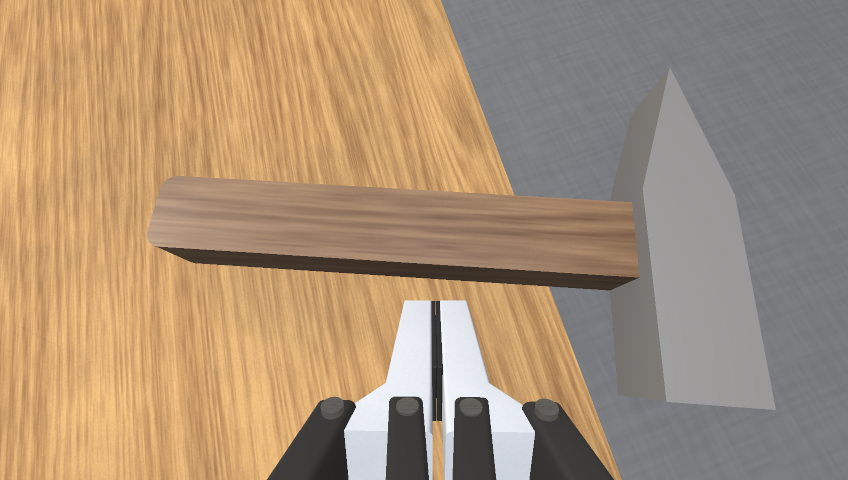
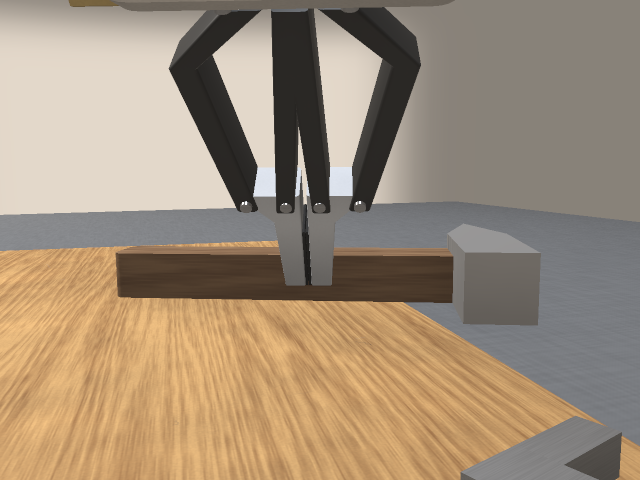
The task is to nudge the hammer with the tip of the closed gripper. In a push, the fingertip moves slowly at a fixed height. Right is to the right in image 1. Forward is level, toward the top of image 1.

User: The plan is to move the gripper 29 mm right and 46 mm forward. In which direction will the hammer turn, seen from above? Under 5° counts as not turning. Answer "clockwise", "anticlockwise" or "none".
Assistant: clockwise

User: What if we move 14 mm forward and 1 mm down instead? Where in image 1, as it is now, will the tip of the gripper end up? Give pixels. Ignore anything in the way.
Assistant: (435, 282)

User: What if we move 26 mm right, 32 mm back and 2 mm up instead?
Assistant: (523, 431)
